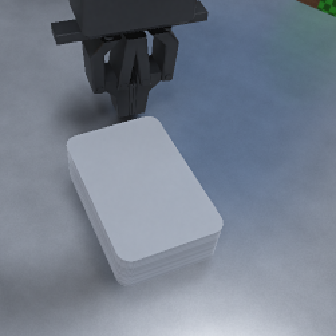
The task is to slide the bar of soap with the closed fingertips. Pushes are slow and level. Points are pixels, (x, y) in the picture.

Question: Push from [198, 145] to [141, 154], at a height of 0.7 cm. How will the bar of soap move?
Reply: It slides, and turns counterclockwise by about 30° (seen from above).
